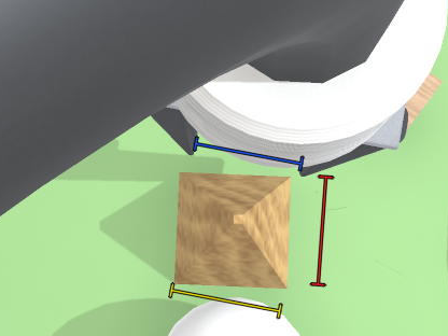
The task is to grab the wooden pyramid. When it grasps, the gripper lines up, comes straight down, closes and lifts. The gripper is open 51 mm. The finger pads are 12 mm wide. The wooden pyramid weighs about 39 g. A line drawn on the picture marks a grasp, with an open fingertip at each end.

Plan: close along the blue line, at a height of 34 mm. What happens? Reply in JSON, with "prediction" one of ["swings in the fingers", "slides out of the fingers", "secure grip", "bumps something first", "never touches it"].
{"prediction": "never touches it"}
